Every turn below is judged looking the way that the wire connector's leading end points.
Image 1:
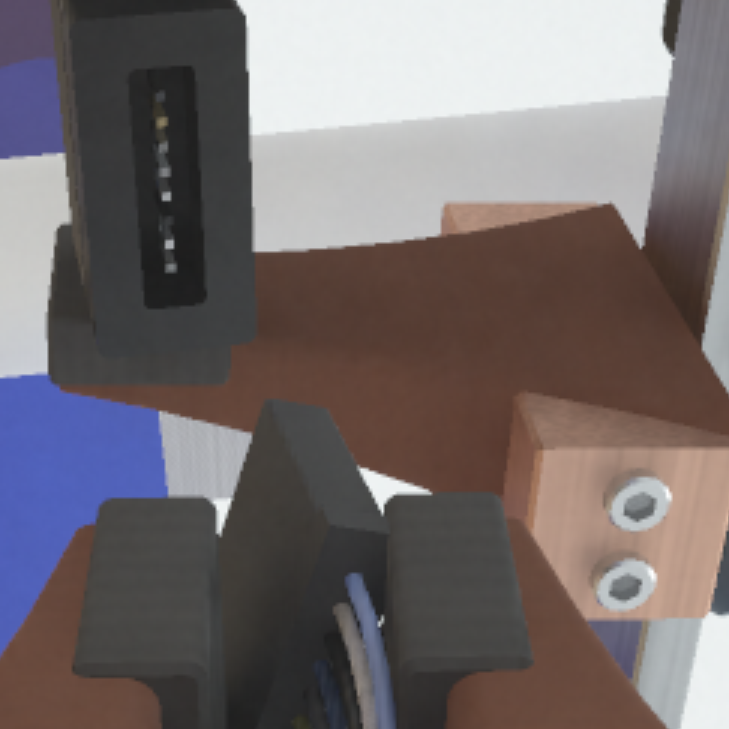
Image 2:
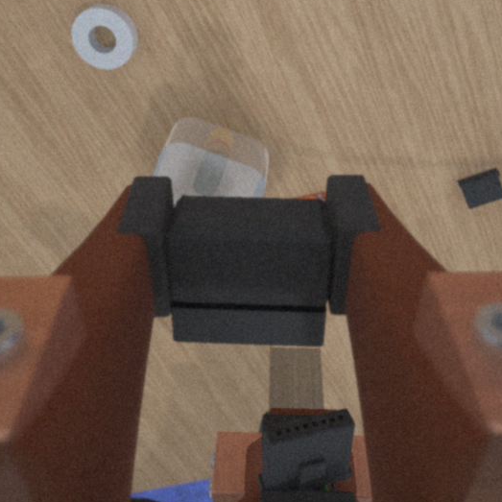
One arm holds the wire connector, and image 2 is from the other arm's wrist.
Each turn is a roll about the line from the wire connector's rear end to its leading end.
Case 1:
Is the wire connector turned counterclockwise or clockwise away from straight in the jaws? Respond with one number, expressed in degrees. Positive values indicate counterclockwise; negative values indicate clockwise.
-18

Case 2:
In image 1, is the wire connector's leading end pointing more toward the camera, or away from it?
Away

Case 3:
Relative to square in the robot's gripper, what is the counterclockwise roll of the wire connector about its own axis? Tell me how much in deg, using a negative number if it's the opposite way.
-18
